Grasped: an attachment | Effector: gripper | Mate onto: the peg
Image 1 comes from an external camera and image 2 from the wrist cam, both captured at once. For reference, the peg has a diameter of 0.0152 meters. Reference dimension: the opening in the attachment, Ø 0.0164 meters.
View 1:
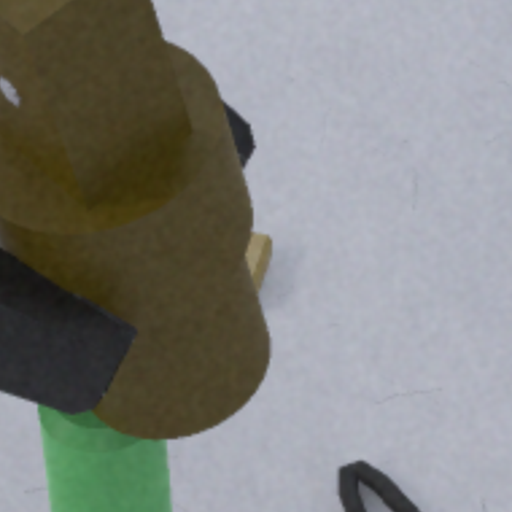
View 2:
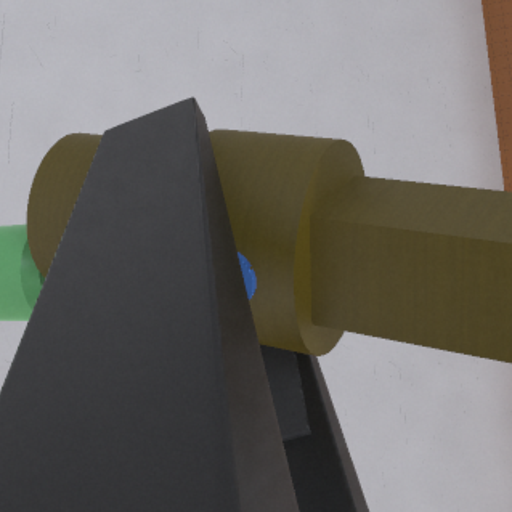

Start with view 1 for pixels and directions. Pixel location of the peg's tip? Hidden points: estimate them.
(99, 393)
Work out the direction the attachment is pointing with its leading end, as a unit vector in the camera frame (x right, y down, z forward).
[0.22, 0.58, 0.78]
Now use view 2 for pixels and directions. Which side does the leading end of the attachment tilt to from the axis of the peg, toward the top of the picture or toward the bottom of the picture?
Up
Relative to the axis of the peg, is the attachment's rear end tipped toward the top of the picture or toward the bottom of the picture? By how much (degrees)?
Down, 11°
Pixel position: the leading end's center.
(70, 208)
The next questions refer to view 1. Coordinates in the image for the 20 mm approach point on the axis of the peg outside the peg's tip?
(87, 276)
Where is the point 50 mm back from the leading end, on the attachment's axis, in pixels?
(75, 81)
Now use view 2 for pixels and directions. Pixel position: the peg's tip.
(61, 270)
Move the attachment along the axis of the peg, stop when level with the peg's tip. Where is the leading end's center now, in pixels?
(58, 209)
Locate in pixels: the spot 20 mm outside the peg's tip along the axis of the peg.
(173, 266)
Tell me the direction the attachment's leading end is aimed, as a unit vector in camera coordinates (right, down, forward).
[-0.84, -0.07, 0.54]
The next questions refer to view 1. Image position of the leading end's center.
(174, 360)
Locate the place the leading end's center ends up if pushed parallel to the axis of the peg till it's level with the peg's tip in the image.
(175, 373)
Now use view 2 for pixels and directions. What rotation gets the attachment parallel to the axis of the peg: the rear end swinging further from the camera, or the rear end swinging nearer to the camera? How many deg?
Nearer, 2°
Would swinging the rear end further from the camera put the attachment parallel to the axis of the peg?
No
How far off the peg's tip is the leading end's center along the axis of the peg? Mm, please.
2.3 mm
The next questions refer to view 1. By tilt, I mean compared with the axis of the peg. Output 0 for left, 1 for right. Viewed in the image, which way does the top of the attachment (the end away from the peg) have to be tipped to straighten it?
1
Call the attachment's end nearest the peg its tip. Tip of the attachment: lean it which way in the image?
Left
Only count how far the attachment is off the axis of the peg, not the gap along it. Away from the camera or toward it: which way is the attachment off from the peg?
away
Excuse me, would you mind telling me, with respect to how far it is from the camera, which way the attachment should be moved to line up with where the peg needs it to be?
Nearer the camera
